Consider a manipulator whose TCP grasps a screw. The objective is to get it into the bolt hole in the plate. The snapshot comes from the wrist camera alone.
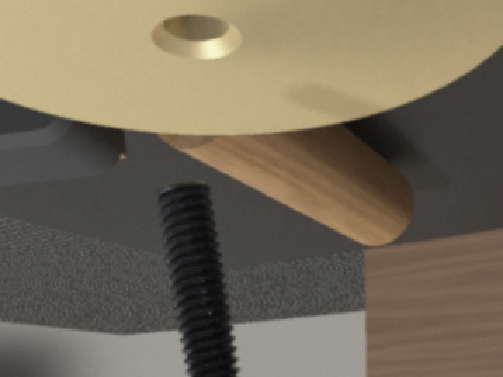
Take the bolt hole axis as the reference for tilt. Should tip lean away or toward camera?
toward

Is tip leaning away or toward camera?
away

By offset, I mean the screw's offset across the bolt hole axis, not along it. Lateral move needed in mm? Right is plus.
2 mm

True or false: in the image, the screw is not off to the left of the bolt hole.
False

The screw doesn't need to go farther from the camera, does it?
No, it doesn't.

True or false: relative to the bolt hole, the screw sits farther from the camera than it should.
True

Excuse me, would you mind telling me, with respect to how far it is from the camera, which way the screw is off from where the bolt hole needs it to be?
Too far from the camera

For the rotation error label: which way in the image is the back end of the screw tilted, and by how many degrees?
Right, 8°

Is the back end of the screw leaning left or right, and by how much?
Right, 8°
